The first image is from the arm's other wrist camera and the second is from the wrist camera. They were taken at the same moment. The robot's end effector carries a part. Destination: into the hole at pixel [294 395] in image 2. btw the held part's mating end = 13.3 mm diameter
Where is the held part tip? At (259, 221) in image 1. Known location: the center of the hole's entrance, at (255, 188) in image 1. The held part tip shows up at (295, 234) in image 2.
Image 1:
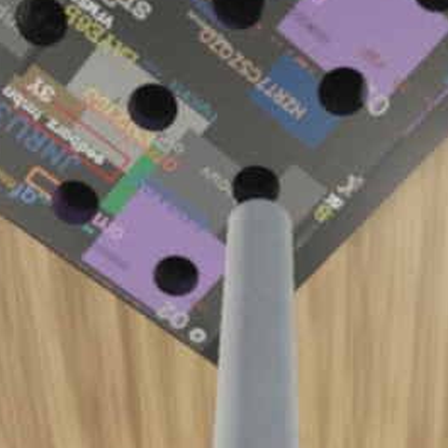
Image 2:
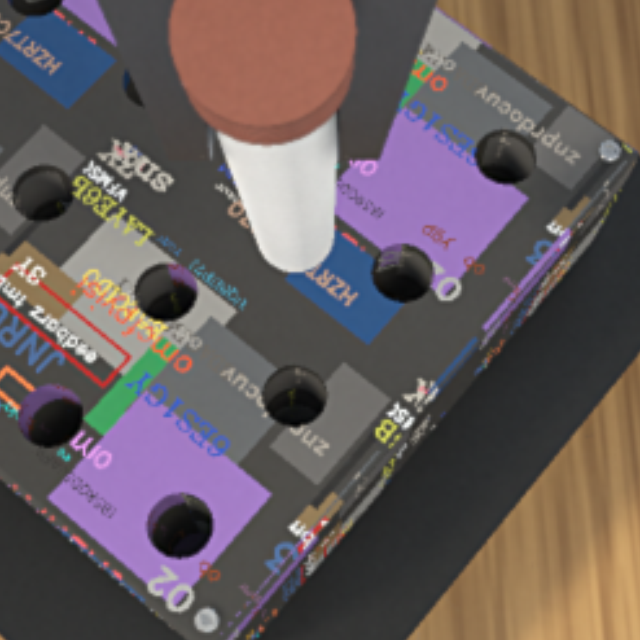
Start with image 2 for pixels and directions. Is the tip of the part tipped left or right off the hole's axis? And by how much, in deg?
right, 1°

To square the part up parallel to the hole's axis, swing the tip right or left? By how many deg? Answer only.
left, 1°

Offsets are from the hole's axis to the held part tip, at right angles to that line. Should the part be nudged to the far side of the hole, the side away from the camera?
No

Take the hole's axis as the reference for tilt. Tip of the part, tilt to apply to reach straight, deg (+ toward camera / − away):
15°

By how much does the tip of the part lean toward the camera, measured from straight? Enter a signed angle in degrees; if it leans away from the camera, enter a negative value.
-15°

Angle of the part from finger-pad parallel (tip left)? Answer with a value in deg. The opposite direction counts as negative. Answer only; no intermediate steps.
-1
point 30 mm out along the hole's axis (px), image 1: (256, 234)
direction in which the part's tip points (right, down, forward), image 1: [0.02, -0.59, 0.81]
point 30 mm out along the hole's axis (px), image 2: (292, 348)
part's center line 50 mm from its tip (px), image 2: (284, 169)
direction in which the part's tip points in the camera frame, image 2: [0.02, -0.02, 1.00]
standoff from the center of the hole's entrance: 50.9 mm
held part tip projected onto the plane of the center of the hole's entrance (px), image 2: (298, 336)
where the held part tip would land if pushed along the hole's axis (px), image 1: (258, 143)

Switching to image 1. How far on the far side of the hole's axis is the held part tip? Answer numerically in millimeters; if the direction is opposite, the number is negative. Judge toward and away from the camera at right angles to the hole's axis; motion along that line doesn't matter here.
-13.4
